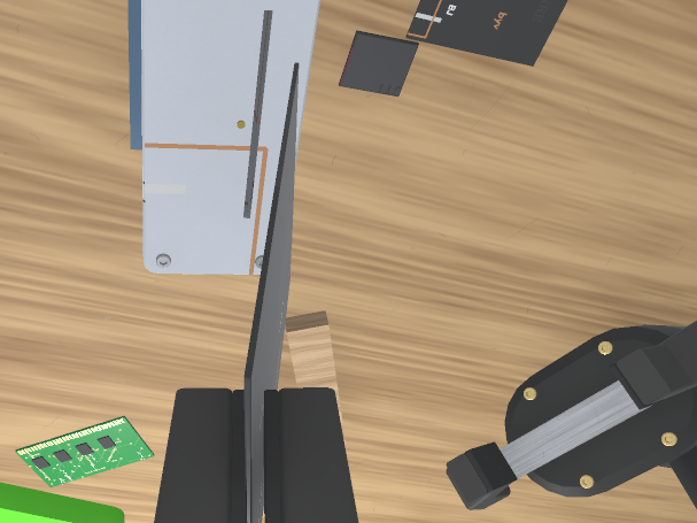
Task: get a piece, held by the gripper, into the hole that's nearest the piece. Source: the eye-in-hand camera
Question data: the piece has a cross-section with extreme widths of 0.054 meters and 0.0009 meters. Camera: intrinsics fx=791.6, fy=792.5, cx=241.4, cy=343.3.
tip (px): (292, 181)
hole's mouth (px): (256, 124)
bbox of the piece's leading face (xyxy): [287, 69, 298, 272]
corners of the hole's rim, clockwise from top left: (263, 12), (272, 12), (250, 216), (243, 216)
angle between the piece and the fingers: 9 deg
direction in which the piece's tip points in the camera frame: [0.12, -0.69, 0.71]
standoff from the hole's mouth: 24.8 mm
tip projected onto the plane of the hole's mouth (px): (279, 123)
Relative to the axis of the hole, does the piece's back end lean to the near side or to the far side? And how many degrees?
3 deg to the near side
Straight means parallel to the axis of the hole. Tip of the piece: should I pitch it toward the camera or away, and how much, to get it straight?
Toward, 3°
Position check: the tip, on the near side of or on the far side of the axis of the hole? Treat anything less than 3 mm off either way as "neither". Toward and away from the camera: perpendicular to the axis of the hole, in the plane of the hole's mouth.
neither
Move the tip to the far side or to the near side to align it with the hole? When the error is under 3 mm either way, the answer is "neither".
neither
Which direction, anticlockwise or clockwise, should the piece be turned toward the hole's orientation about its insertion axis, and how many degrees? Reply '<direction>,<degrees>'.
clockwise,5
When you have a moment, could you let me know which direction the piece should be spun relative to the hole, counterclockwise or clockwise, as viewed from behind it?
Clockwise
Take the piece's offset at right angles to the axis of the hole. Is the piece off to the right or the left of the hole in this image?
The right
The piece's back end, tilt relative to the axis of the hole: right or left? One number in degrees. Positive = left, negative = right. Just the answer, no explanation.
11
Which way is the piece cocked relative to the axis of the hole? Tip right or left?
right
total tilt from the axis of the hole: 11 deg
